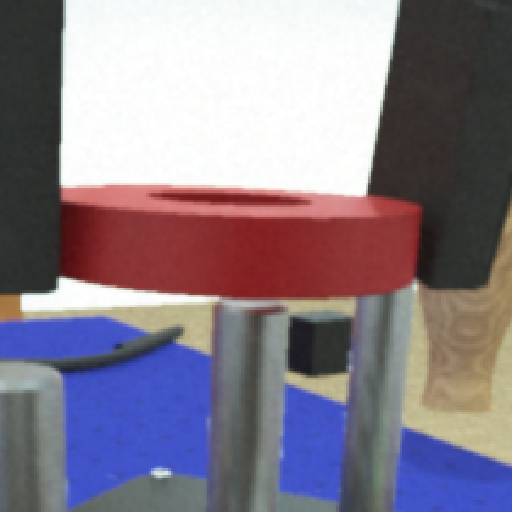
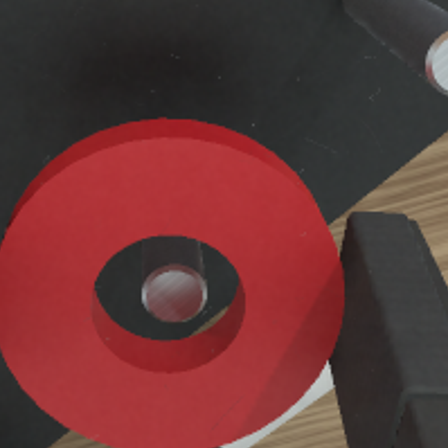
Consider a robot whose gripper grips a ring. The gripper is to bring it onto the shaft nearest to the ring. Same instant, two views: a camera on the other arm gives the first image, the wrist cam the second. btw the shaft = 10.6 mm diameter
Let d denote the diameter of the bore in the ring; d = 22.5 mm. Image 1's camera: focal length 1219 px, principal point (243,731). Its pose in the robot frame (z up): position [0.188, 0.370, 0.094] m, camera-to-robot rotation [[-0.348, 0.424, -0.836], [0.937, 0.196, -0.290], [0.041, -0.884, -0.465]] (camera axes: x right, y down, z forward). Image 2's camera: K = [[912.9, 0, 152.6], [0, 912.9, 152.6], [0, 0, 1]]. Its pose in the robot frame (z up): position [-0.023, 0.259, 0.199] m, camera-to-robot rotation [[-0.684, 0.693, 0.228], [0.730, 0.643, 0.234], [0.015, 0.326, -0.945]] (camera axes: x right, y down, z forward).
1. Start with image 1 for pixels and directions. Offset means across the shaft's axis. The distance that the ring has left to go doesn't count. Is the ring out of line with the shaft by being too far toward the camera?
No
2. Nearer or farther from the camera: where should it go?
nearer
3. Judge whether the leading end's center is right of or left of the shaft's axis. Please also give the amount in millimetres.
3.3 mm left
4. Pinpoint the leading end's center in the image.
(227,271)
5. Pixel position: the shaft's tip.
(250,301)
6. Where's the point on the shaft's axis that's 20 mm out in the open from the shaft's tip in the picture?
(257,139)
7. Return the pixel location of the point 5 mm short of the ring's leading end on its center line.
(228,232)
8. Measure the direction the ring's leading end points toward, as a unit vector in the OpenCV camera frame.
[-0.04, 0.88, 0.46]
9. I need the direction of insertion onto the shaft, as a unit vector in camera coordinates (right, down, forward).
[-0.04, 0.88, 0.47]
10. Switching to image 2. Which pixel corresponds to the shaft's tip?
(174,296)
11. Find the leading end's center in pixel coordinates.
(166,276)
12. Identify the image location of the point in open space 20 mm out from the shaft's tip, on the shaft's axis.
(180,364)
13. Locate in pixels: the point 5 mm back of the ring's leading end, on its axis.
(167,292)
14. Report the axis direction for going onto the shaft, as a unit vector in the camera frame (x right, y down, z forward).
[-0.02, -0.33, 0.95]
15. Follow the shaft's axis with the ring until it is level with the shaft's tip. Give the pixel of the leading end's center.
(165,267)
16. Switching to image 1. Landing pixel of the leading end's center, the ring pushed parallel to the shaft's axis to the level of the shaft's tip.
(226,296)
